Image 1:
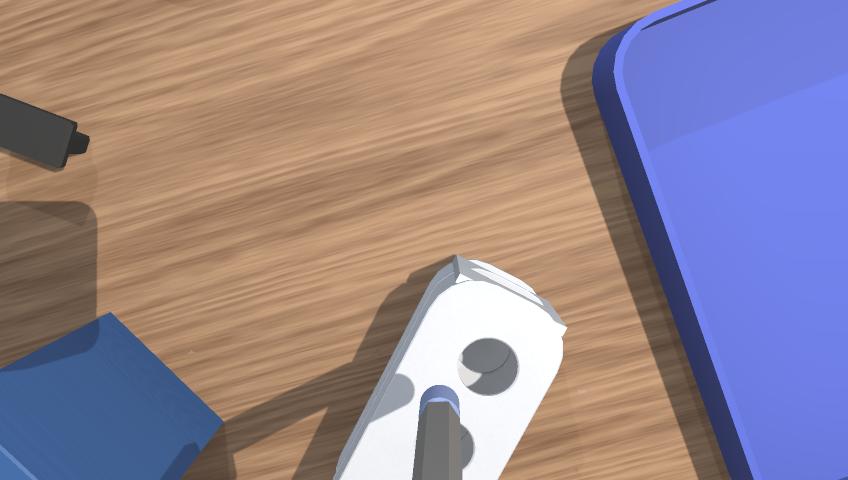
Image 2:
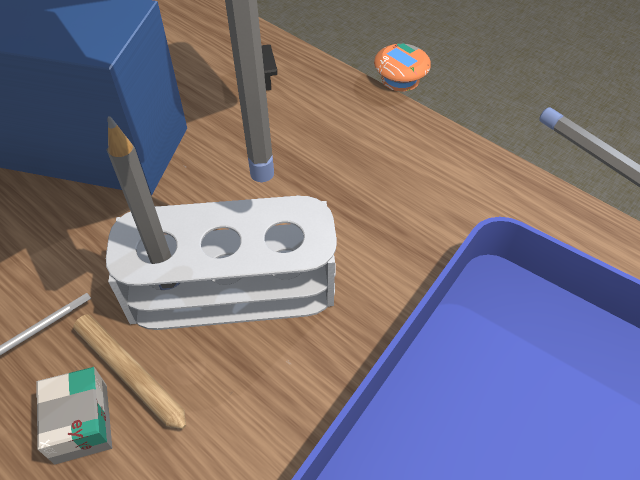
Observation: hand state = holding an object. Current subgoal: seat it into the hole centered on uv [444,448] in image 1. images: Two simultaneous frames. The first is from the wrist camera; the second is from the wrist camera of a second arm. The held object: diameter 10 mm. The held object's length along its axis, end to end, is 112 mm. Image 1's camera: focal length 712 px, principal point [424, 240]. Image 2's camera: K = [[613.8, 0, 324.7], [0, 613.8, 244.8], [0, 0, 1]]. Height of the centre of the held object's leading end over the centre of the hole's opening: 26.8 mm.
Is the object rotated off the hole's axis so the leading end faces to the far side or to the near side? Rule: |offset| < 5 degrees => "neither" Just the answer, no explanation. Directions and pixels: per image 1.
neither
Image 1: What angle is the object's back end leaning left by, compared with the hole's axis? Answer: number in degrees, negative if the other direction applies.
+1
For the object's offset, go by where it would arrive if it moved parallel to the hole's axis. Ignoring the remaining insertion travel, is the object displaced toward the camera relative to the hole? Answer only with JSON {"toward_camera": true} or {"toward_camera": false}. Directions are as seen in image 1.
{"toward_camera": true}
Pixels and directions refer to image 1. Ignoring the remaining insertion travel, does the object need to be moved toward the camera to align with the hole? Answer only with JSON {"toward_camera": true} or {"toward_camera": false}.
{"toward_camera": false}
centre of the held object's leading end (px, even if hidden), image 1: [439, 402]
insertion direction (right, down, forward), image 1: [0.02, -0.13, 0.99]
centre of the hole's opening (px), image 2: [220, 241]
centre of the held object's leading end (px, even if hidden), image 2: [262, 175]
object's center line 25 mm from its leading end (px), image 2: [256, 130]
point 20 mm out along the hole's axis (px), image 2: [214, 212]
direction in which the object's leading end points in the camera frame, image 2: [0.00, 0.61, 0.79]
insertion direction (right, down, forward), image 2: [0.00, 0.60, 0.80]
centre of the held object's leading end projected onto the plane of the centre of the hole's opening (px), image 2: [267, 215]
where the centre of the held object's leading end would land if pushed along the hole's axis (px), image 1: [439, 369]
